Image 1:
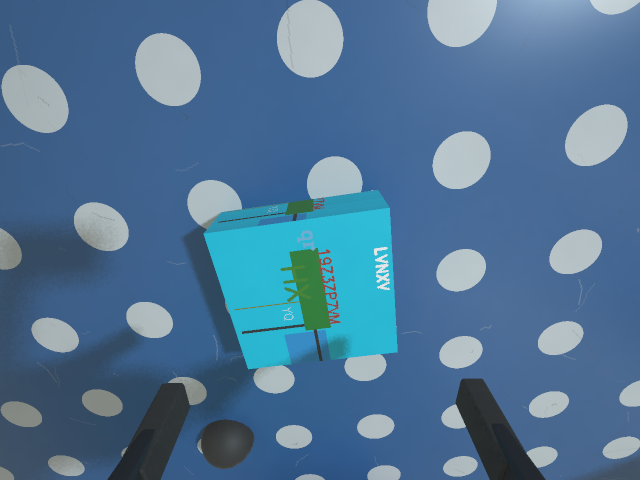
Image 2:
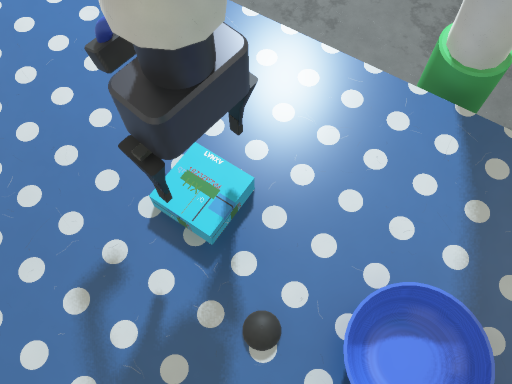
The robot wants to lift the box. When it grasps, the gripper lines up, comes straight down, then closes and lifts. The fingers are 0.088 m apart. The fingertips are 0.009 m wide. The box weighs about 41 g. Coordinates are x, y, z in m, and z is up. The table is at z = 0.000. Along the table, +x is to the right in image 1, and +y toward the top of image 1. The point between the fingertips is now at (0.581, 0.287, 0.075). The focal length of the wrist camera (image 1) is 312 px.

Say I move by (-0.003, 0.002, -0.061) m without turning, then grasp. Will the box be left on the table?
No.

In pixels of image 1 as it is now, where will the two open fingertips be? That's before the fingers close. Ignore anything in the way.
(227, 286) and (402, 284)

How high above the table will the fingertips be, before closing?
0.014 m

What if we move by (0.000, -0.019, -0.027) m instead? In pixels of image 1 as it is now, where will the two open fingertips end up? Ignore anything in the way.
(219, 372) and (424, 369)

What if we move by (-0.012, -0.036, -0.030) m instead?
(200, 394) and (390, 391)

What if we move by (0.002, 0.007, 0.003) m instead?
(186, 388) and (472, 384)
